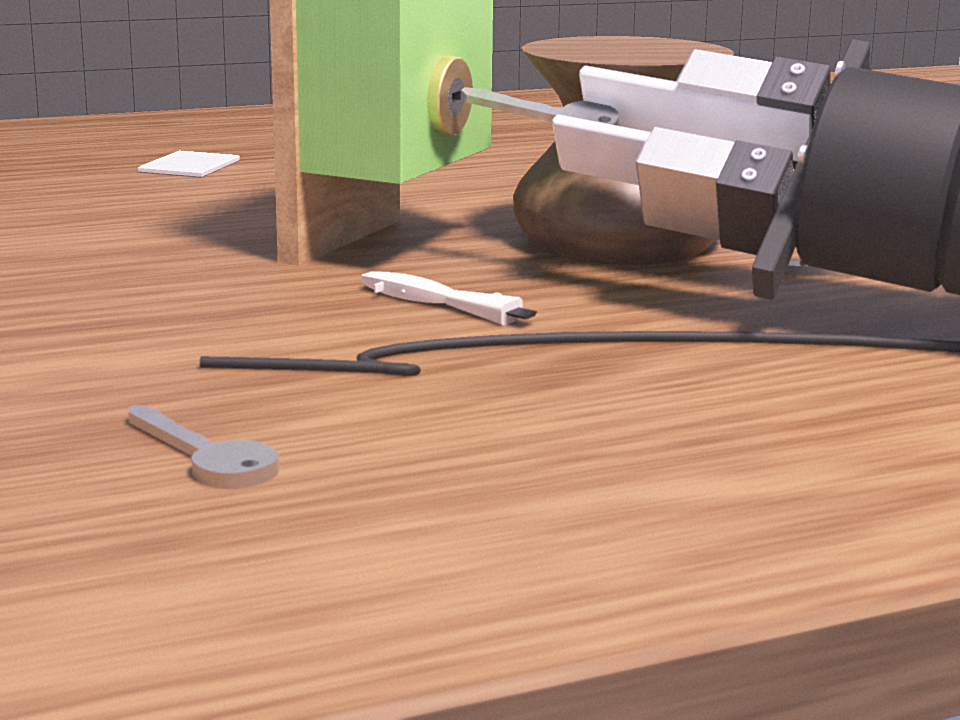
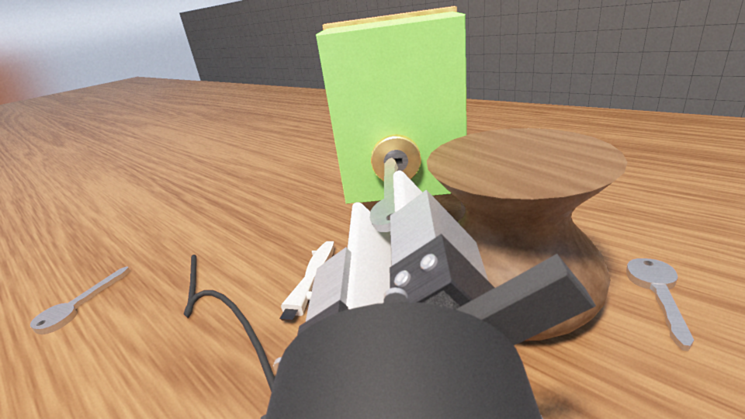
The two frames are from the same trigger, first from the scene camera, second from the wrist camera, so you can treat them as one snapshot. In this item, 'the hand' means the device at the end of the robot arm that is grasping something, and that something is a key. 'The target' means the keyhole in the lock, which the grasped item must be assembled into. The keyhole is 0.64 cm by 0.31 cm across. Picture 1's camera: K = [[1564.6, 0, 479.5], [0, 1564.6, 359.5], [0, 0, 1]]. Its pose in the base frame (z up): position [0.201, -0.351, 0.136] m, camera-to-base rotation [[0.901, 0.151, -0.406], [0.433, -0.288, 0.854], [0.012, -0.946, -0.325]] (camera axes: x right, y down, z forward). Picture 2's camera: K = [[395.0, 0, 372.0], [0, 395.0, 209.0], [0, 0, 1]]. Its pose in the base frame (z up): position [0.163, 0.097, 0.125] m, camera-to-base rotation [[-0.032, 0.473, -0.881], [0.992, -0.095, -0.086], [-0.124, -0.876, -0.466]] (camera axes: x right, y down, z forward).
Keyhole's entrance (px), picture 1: (456, 96)
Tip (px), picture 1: (462, 92)
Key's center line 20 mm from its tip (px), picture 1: (519, 105)
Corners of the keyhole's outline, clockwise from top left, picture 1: (451, 93), (460, 90), (460, 100), (451, 103)
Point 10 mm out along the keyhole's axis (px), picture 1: (484, 99)
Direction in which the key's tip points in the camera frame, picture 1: [-0.89, -0.26, 0.37]
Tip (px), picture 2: (391, 160)
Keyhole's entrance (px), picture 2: (395, 161)
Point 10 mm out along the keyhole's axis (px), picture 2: (396, 169)
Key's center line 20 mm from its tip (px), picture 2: (391, 182)
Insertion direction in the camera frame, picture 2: [0.03, -0.47, 0.88]
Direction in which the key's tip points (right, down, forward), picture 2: [0.03, -0.57, 0.82]
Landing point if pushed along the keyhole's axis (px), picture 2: (391, 158)
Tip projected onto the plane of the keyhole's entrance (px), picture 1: (453, 91)
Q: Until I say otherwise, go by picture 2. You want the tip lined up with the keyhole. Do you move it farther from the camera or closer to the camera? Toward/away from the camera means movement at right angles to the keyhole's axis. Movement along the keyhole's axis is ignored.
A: Farther
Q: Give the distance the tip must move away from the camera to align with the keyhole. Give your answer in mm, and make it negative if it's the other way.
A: 2
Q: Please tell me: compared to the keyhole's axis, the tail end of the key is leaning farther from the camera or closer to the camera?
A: Farther
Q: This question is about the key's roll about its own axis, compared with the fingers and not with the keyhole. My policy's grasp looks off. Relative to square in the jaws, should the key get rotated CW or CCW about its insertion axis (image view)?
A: CCW
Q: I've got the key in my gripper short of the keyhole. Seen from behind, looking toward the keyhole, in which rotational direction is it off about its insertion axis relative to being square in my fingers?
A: Clockwise
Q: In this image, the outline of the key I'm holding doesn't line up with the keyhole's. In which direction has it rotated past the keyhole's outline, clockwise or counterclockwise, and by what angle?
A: Counterclockwise, 17.3°.
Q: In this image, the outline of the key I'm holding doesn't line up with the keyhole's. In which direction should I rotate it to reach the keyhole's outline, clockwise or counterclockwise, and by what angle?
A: Clockwise, 17.3°.
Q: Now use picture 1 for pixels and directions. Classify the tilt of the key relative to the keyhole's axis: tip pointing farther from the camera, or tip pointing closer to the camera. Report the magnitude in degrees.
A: 0.6 degrees closer
